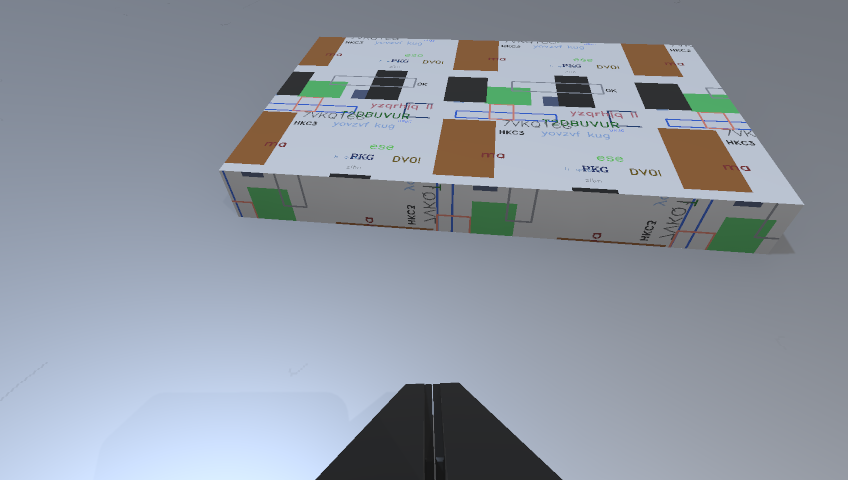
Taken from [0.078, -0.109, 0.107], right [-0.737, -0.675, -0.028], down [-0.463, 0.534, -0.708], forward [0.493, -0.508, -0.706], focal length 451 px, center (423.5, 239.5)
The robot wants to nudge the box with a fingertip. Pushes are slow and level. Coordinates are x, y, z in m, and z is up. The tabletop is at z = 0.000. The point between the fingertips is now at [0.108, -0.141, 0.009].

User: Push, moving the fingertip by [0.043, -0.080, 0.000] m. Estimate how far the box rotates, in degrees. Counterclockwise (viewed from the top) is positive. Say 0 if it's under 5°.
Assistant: 0

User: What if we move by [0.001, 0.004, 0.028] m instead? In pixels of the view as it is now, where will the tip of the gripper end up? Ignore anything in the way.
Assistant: [411, 355]
